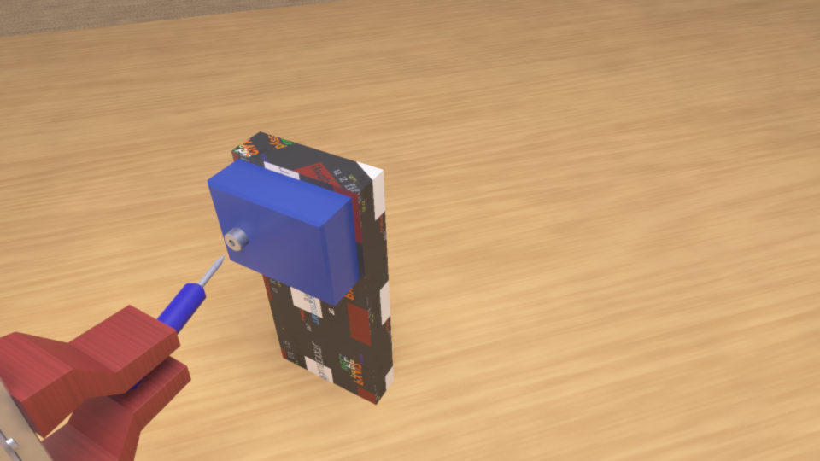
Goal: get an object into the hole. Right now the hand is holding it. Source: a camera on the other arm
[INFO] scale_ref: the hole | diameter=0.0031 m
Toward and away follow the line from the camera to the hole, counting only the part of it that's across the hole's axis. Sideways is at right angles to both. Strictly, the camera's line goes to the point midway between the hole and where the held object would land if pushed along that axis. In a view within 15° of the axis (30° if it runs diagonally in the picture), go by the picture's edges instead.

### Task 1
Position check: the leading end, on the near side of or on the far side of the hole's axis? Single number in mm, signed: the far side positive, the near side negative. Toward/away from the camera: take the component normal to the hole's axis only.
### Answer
3.1
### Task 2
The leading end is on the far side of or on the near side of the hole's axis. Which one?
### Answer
Far side
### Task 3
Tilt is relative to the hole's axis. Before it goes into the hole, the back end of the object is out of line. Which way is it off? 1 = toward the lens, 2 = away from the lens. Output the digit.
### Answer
1
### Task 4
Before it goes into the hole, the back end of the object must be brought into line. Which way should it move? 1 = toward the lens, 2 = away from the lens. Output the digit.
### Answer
2
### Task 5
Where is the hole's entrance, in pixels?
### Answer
[232, 243]
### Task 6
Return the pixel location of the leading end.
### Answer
[224, 255]
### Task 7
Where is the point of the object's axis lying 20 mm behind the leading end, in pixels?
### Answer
[194, 293]
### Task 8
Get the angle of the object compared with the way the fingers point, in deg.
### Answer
13.0
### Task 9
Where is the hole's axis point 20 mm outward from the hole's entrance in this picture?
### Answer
[192, 275]
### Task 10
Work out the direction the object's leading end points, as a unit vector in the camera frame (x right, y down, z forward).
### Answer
[0.31, -0.65, 0.70]
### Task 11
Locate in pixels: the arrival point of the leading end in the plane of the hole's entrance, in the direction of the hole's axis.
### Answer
[231, 248]
